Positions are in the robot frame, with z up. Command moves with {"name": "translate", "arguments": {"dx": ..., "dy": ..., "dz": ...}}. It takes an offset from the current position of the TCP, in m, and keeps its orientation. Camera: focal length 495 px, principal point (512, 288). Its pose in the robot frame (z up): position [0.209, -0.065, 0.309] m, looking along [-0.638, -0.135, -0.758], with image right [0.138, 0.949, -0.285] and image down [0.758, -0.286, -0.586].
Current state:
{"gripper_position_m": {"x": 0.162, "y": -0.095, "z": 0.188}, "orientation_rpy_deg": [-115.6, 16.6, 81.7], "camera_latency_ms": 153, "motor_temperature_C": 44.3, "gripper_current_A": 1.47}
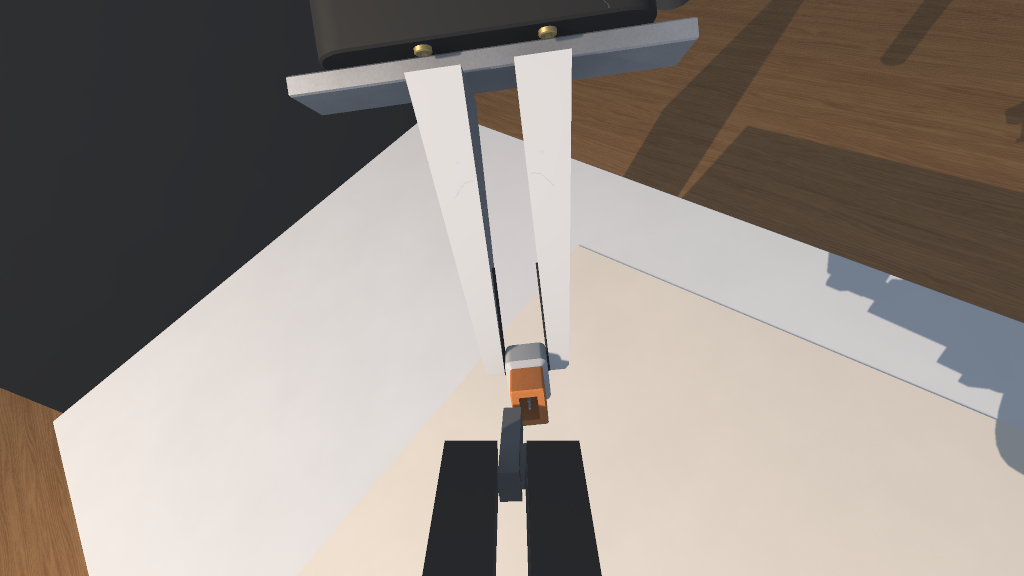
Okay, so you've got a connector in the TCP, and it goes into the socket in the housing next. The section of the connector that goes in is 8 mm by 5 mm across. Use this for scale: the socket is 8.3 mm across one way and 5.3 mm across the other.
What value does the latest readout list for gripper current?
1.47 A
